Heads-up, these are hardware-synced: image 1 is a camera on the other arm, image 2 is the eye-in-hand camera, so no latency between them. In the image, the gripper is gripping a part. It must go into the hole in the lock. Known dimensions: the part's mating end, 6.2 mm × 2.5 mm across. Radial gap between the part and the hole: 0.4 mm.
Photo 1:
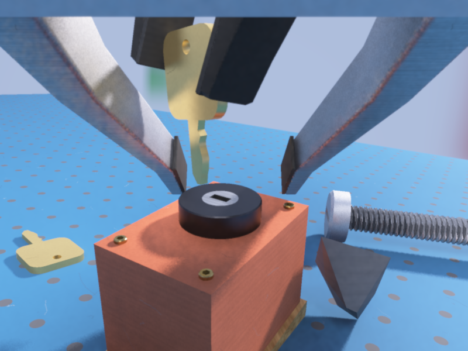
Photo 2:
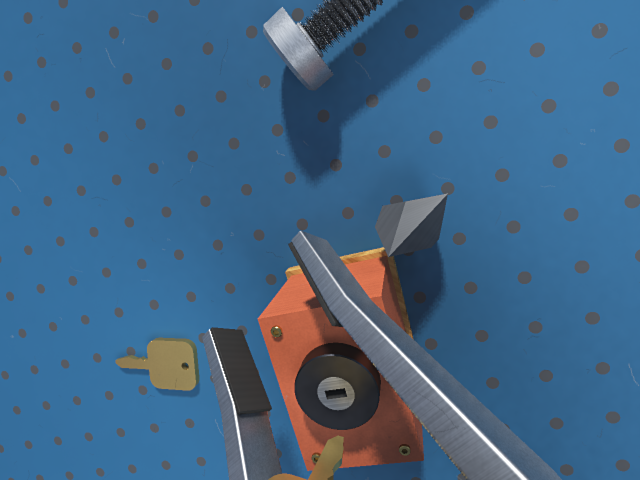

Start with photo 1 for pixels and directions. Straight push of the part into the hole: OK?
Not yet. Swing the part's tail end 4.0° right and 8.8° toward the camera, pivoting on its tip. Roll it 17.6° counterclockwise, as seen from its tail end. Shift the part 5.7 mm right and 8.4 mm away from the camera. Then slide it straight in.
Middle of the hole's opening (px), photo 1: (220, 198)
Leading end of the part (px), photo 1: (202, 183)
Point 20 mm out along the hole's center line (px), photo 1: (220, 140)
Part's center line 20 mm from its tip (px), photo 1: (197, 117)
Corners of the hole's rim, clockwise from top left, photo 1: (209, 197), (214, 194), (231, 198), (226, 202)
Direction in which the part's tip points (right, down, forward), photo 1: [0.06, 0.98, 0.21]
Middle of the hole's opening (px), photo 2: (335, 393)
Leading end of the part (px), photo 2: (340, 439)
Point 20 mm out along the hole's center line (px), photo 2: (324, 438)
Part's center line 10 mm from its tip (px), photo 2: (329, 463)
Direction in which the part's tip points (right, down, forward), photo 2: [0.34, -0.19, 0.92]
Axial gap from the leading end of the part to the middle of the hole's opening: 8.7 mm
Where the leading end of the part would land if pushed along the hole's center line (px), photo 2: (344, 420)
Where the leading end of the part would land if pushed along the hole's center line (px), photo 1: (202, 209)
